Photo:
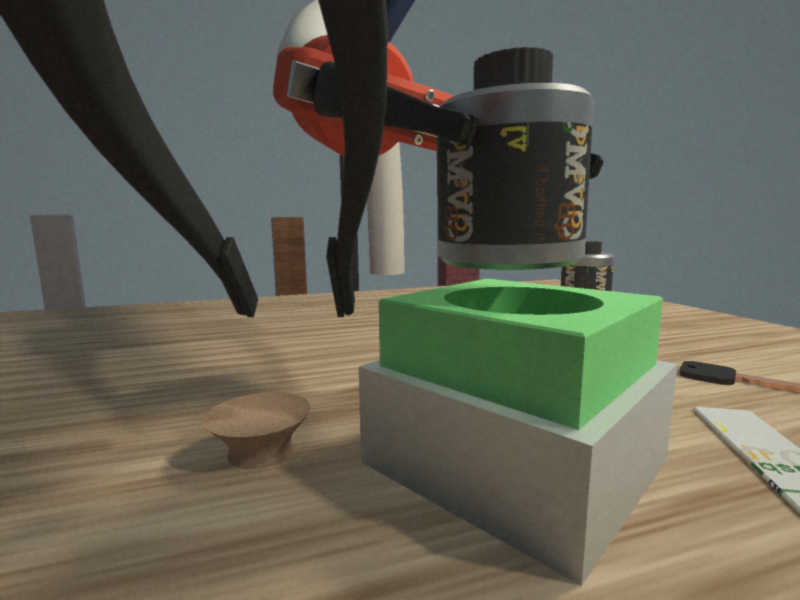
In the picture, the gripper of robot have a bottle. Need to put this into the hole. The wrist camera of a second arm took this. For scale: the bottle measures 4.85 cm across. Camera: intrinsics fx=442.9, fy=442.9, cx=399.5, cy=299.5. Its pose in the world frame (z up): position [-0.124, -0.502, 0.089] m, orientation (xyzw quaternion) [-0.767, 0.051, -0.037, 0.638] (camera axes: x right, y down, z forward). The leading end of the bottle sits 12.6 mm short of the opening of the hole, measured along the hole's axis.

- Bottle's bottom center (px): x=508, y=260
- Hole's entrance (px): x=520, y=298
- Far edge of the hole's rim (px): x=519, y=286
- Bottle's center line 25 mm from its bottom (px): x=510, y=185
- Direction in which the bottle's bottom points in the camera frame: [0.03, 0.98, 0.22]
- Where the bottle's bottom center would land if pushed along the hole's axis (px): x=507, y=295
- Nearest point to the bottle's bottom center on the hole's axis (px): x=521, y=261
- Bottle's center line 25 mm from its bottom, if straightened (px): x=511, y=185

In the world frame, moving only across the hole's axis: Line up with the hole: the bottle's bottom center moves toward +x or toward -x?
+x

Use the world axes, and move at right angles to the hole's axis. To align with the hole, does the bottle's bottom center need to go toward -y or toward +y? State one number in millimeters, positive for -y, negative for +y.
5.4

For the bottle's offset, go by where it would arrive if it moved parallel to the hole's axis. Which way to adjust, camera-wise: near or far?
Near.

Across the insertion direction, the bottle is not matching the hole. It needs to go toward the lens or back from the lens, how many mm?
Toward the lens, 4.0 mm.

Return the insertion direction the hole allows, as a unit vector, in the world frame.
[0.00, 0.00, -1.00]

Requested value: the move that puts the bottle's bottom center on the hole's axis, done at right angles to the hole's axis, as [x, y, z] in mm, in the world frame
[2.6, -5.4, 0.0]

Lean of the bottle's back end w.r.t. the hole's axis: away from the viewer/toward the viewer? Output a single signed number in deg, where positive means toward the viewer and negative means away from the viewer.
2

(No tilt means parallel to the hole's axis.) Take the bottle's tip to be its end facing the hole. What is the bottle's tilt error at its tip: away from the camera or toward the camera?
The tip is off by 2° away from the camera.

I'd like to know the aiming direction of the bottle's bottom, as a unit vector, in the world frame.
[0.03, 0.03, -1.00]
